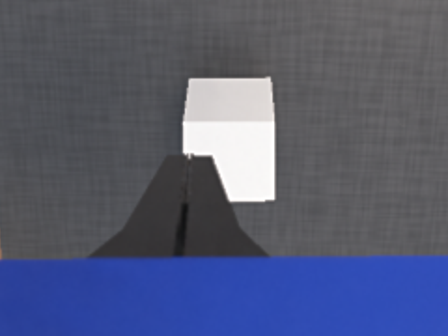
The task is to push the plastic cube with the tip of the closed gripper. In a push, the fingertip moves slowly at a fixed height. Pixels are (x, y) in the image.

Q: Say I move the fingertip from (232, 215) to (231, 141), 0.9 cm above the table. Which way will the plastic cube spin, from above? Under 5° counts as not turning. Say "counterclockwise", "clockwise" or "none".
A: none
